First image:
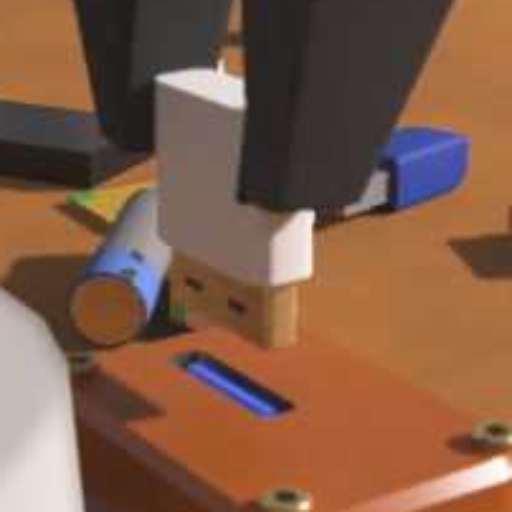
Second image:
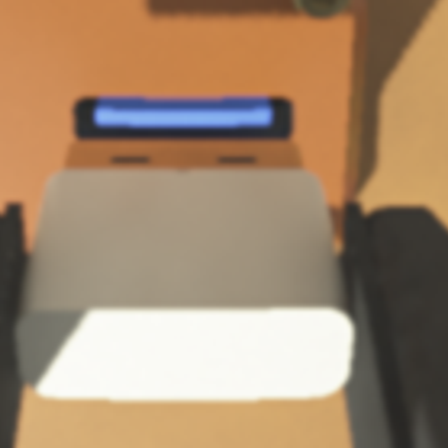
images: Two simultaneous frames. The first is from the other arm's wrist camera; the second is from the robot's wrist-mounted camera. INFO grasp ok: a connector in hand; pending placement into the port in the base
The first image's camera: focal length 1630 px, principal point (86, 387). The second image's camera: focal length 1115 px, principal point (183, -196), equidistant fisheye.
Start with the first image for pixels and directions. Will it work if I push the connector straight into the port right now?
Yes. It's lined up and straight, so guide it straight in.
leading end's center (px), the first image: (231, 320)
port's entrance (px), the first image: (230, 381)
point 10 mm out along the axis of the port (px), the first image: (230, 315)
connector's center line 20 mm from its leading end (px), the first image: (231, 181)
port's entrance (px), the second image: (183, 121)
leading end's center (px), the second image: (183, 162)
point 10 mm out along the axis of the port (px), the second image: (183, 165)
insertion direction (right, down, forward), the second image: [0.00, -0.20, 0.98]
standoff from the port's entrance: 9.2 mm
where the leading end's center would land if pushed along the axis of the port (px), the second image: (183, 121)
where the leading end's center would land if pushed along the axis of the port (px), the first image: (230, 381)
